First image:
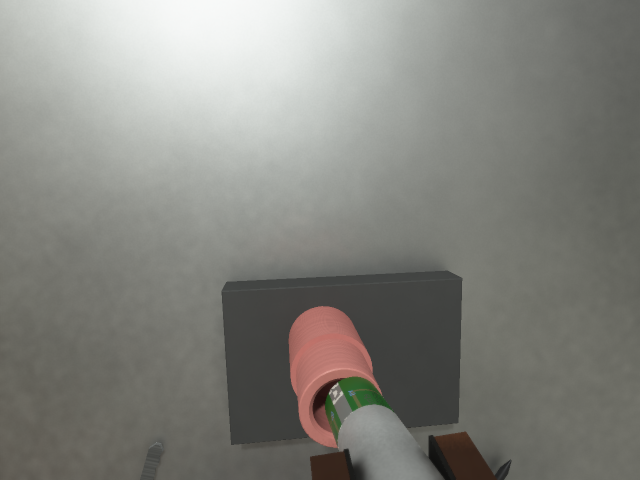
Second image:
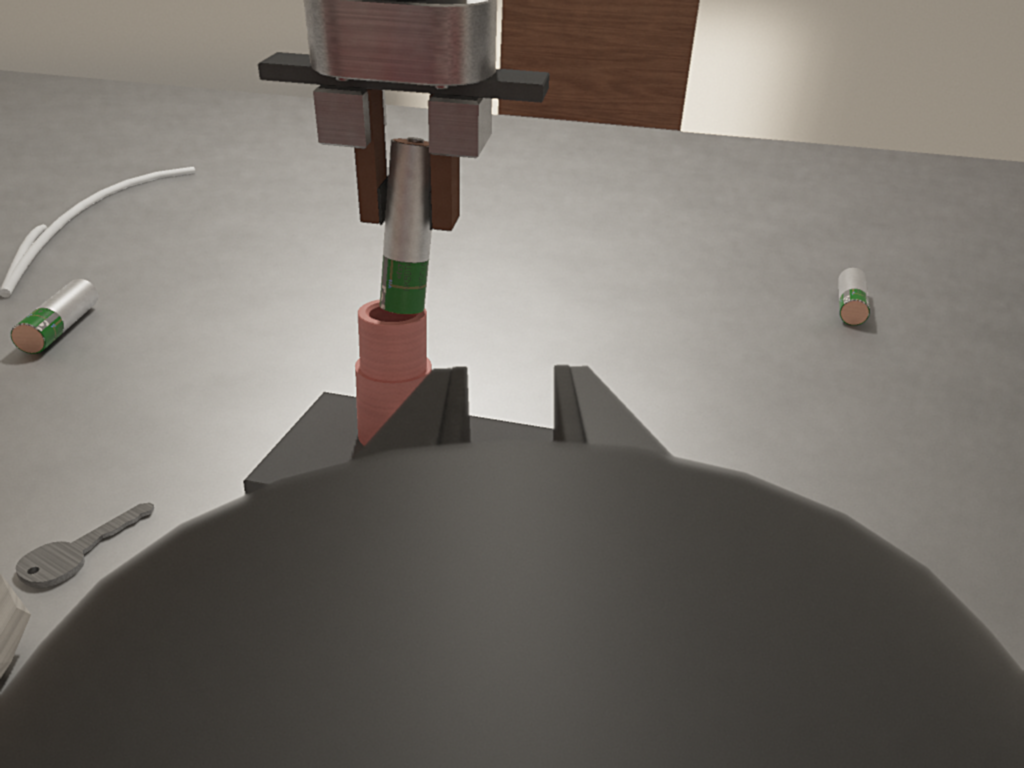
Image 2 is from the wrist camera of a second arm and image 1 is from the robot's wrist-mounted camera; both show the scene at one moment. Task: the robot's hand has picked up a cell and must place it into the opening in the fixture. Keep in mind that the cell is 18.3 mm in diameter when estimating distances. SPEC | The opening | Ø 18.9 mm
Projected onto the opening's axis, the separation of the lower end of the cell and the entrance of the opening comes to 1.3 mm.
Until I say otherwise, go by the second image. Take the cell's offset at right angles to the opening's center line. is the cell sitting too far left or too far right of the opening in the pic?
too far right
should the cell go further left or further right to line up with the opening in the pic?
further left
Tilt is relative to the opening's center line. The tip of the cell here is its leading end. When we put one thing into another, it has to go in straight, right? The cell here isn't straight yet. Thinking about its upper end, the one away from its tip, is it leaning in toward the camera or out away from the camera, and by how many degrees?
Out away from the camera, 6 degrees.
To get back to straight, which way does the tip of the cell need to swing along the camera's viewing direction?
Away from the camera
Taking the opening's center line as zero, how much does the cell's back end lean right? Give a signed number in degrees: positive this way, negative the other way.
5
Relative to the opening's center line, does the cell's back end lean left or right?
Right
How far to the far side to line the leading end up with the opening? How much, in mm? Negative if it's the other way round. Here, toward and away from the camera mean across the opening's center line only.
-1
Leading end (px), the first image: x=352, y=404
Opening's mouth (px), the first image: x=341, y=409
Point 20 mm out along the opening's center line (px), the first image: x=353, y=450
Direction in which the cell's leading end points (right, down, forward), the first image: [-0.16, -0.01, 0.99]
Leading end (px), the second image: x=402, y=307
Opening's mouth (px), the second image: x=392, y=311
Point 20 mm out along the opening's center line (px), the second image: x=391, y=264
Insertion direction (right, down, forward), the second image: [-0.05, 0.88, 0.48]
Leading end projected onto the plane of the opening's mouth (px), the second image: x=402, y=310
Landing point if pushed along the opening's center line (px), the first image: x=352, y=402
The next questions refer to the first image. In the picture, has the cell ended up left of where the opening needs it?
No
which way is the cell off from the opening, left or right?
right
